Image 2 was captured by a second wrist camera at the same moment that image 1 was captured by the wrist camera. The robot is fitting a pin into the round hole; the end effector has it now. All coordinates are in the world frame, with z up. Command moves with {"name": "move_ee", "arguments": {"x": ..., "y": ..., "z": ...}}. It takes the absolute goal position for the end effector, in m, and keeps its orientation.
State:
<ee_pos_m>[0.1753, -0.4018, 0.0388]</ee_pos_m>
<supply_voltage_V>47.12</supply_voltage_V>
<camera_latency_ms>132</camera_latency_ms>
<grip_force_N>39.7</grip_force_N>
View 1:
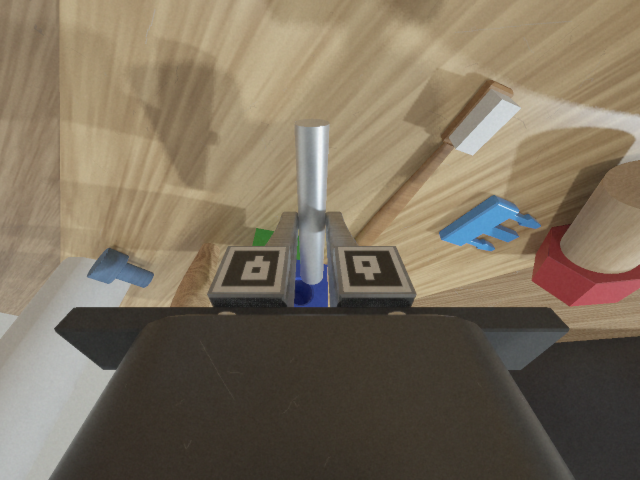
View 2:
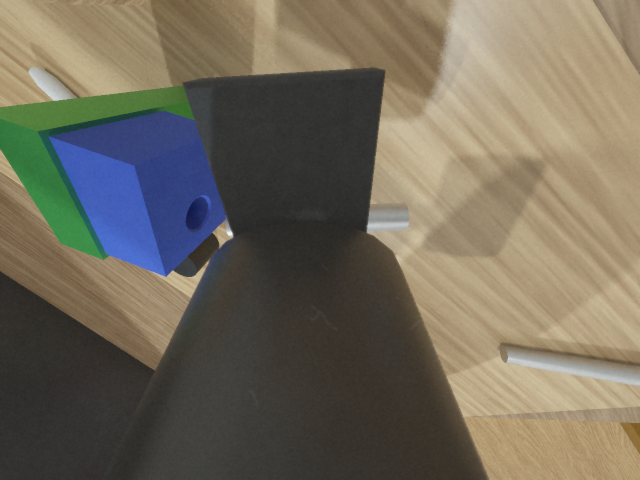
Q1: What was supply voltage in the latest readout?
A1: 47.12 V
